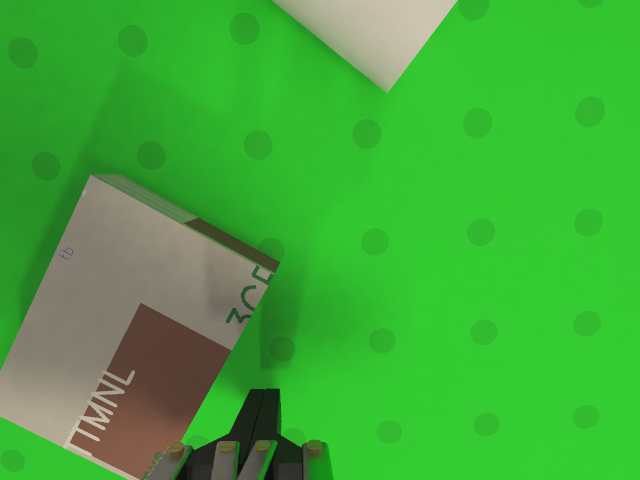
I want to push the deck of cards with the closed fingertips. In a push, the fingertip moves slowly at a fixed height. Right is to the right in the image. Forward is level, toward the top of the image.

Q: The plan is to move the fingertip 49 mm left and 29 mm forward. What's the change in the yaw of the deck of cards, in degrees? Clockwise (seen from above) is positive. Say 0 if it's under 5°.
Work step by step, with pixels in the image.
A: The push goes from (265, 405) to (133, 332).
In the image, it goes mostly left.
The center of mass is at (136, 333).
The push's line passes through the center of mass.
Pushing left, through the center of mass, slides it with almost no turn.
Answer: 0

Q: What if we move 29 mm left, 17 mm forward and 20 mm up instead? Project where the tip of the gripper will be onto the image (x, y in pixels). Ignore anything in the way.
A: (168, 390)
